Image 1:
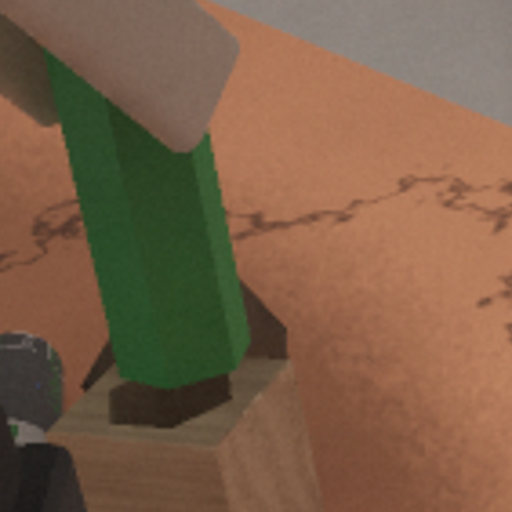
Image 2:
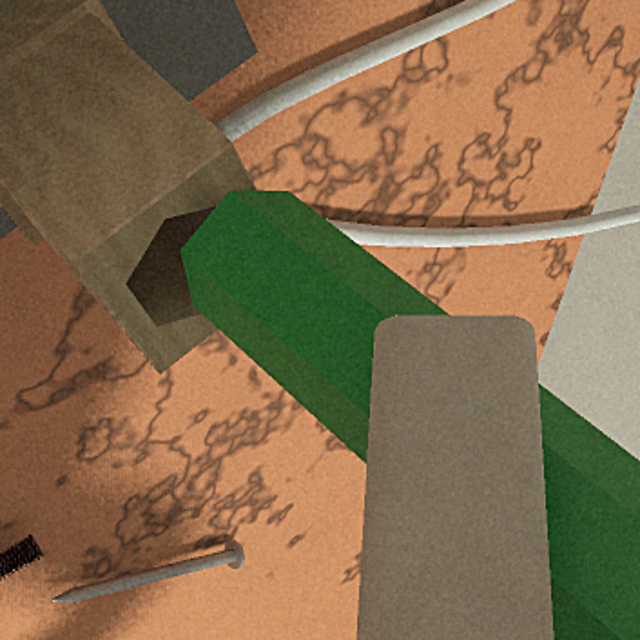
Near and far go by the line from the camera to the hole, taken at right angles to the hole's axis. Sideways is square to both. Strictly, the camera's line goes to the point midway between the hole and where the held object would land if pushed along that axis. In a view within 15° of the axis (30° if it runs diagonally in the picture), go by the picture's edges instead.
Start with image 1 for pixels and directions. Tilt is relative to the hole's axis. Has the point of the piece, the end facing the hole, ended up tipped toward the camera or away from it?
Toward the camera

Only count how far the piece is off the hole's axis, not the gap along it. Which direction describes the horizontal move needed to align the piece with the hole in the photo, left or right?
Left

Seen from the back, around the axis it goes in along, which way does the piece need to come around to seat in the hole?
Counterclockwise

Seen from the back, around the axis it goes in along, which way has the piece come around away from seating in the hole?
Clockwise

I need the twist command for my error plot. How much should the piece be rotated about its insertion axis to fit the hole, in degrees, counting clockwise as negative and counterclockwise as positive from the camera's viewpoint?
14.8°

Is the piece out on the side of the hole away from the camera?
Yes

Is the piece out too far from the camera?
Yes
